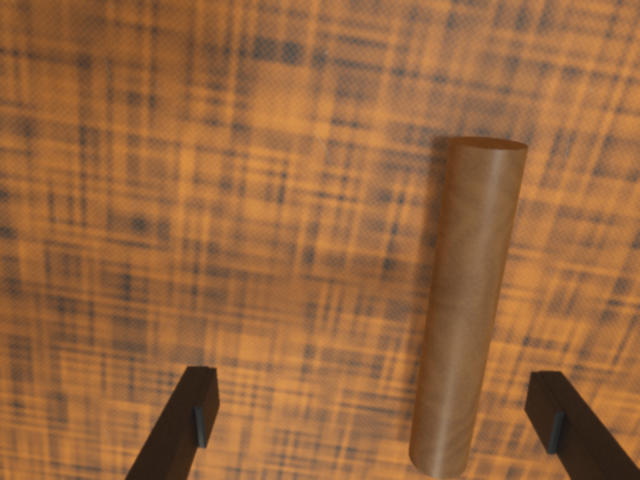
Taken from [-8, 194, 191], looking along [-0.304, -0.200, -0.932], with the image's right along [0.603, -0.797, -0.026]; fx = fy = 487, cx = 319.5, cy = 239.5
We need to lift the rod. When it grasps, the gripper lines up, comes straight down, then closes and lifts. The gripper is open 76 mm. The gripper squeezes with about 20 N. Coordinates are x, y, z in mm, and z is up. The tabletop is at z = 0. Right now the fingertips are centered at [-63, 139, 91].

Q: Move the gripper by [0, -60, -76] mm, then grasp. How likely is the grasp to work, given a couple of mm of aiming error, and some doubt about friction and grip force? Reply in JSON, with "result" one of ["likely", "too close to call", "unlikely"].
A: {"result": "likely"}

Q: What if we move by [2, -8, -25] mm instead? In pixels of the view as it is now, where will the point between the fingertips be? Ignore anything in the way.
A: [389, 342]

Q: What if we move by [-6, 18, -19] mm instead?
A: [302, 327]

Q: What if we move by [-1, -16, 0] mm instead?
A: [416, 422]

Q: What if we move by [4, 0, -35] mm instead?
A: [371, 307]

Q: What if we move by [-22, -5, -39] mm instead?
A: [332, 364]

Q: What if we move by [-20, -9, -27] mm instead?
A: [346, 389]

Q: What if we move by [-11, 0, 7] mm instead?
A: [343, 435]

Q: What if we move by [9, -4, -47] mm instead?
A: [386, 285]
